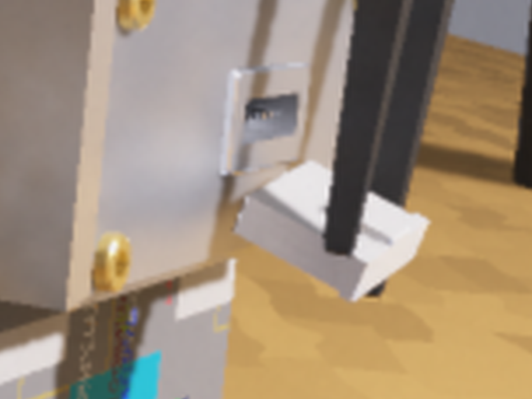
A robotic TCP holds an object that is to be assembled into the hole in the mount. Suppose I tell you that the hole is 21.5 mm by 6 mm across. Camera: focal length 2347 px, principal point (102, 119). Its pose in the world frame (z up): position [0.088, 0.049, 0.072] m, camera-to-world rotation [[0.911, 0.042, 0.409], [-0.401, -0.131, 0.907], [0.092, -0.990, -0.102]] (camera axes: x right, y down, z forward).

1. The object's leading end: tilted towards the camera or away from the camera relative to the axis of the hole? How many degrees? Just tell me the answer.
3° towards
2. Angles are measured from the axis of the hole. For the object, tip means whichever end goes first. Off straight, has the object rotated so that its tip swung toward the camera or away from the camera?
Toward the camera
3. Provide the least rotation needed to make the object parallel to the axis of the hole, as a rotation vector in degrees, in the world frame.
[-15, -14, 0]
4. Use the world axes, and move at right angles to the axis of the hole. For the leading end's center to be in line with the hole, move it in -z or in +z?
+z
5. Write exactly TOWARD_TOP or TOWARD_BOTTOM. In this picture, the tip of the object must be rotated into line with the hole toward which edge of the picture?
TOWARD_BOTTOM
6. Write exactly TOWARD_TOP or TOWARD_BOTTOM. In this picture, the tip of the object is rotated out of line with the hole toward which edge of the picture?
TOWARD_TOP
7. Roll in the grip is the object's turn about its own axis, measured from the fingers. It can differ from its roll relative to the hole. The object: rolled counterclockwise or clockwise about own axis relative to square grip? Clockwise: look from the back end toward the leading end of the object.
counterclockwise
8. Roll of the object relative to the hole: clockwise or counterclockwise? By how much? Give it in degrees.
9° counterclockwise
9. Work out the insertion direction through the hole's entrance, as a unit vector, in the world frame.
[-0.67, 0.74, 0.00]
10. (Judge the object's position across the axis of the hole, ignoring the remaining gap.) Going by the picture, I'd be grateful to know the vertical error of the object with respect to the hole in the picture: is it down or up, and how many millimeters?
Down, 10.2 mm
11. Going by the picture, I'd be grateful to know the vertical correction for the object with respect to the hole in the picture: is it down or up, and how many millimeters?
Up, 10.2 mm
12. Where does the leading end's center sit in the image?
(271, 194)
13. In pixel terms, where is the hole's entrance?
(271, 117)
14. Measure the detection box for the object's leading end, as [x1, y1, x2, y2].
[231, 159, 308, 230]
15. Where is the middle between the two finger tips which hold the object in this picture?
(352, 274)
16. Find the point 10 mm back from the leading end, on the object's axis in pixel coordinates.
(335, 229)
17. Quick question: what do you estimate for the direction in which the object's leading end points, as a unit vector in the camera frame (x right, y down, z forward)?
[-0.82, -0.46, 0.33]
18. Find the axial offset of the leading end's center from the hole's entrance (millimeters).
2.1
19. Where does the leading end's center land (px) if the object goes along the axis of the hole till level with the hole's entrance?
(256, 192)
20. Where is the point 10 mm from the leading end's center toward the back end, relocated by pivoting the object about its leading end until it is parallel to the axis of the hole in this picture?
(342, 204)
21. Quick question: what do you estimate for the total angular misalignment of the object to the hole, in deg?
20
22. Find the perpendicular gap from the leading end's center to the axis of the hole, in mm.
10.4
